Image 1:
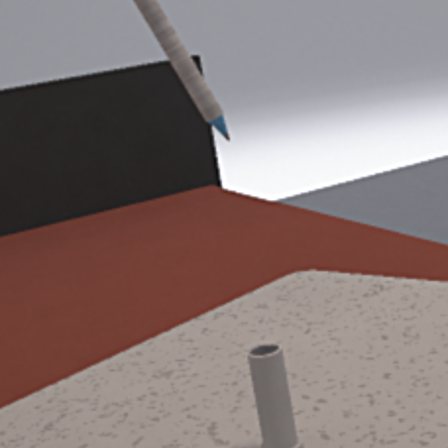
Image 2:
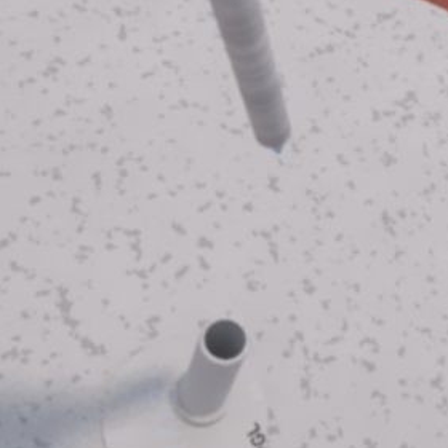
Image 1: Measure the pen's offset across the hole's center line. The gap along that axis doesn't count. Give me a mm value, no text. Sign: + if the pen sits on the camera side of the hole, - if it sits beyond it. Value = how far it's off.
-6.7
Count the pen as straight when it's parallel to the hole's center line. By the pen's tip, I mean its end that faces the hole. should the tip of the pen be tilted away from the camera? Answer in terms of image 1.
no
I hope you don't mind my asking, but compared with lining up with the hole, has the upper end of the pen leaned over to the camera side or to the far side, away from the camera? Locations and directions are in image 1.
Camera side
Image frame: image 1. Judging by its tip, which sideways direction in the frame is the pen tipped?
Right
